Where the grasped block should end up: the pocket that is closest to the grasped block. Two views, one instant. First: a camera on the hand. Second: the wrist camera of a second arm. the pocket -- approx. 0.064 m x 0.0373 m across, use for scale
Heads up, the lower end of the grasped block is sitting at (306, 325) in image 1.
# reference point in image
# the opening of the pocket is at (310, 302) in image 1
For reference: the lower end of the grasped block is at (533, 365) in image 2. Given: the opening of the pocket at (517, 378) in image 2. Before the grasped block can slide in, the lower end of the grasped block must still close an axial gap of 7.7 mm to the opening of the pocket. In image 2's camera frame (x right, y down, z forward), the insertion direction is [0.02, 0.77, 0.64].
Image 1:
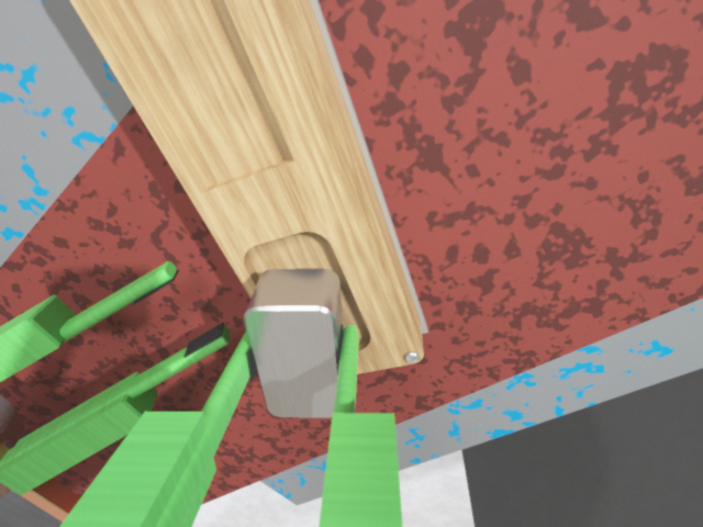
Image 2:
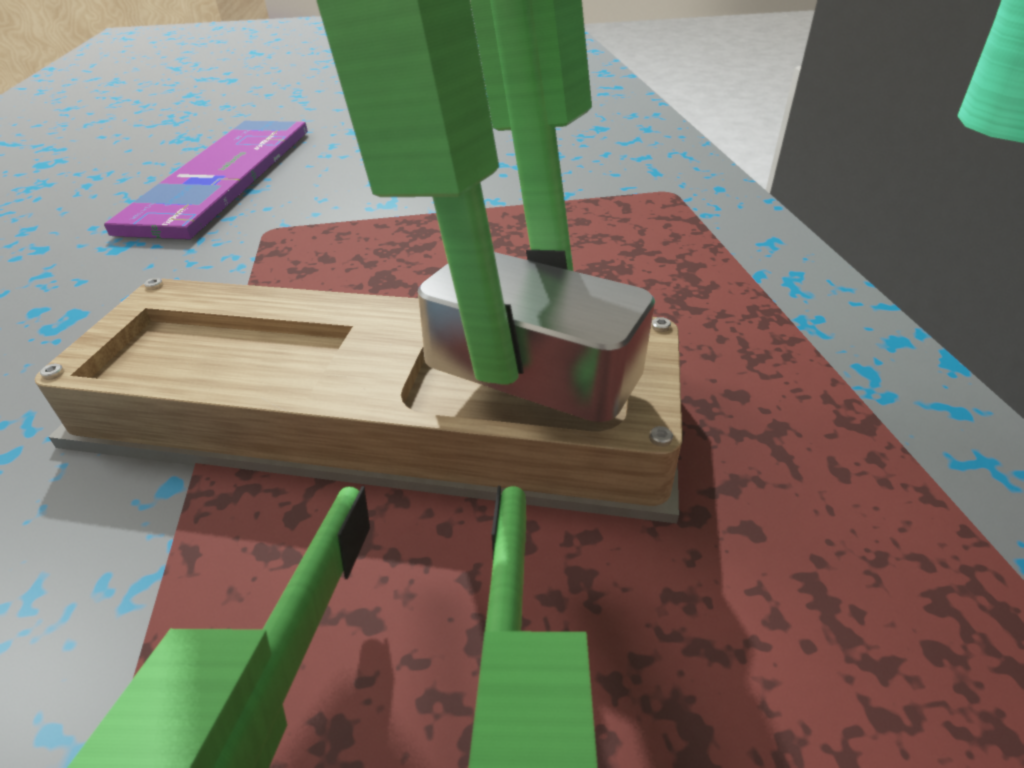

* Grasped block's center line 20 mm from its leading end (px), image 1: (298, 362)
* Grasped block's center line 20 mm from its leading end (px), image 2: (534, 303)

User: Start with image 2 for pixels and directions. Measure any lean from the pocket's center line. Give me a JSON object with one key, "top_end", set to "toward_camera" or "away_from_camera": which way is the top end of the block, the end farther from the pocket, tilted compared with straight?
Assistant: {"top_end": "away_from_camera"}

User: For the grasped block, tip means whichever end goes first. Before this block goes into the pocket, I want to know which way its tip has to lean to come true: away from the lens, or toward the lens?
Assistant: Away from the lens
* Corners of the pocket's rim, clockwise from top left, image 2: (428, 332), (630, 350), (625, 435), (391, 410)
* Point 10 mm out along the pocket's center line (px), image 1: (306, 318)

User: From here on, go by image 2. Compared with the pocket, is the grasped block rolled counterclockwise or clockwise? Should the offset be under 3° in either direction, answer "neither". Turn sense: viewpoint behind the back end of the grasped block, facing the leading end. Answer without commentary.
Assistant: Clockwise
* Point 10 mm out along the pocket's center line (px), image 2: (516, 351)
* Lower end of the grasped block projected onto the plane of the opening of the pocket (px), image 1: (309, 313)
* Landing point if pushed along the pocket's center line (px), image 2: (533, 386)

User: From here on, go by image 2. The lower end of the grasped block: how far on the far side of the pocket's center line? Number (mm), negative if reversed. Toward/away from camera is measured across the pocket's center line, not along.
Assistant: -3.6

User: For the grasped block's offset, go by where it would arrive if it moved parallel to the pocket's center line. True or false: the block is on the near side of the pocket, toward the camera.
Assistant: True
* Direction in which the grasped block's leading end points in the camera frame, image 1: [0.04, -0.55, 0.84]
